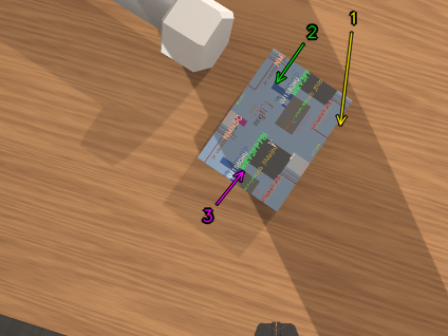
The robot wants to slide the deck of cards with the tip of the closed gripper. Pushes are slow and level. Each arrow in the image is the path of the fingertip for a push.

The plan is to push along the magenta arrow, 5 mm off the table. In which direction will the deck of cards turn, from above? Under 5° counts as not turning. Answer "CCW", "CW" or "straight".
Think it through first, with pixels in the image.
The push goes from (216, 204) to (242, 172).
In the image, it goes mostly up.
The center of mass is at (275, 131).
The push's line passes through the center of mass.
Pushing up, through the center of mass, slides it with almost no turn.
Answer: straight
